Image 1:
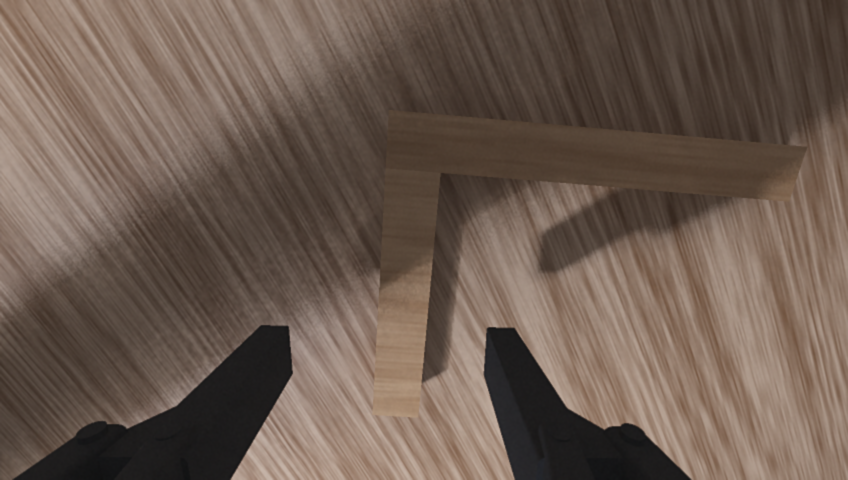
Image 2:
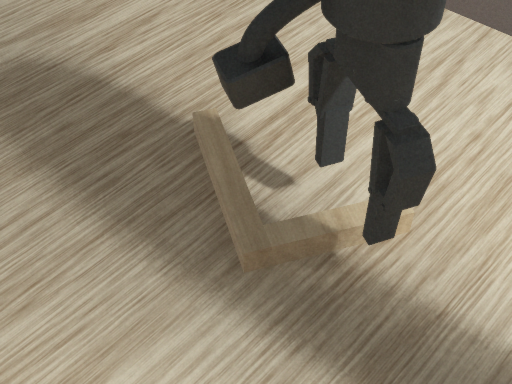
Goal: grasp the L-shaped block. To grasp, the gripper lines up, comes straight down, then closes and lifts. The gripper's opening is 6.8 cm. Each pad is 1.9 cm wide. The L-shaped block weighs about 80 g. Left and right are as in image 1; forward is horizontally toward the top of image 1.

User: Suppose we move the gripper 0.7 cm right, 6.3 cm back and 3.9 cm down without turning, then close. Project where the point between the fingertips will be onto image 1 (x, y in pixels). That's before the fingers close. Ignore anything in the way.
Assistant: (411, 420)

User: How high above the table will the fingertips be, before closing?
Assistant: 1.1 cm

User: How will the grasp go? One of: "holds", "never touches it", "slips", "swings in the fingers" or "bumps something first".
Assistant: never touches it

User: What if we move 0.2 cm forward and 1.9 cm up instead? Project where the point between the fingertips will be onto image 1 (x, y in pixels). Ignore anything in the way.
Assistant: (382, 383)

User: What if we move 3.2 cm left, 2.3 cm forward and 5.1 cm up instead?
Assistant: (194, 391)
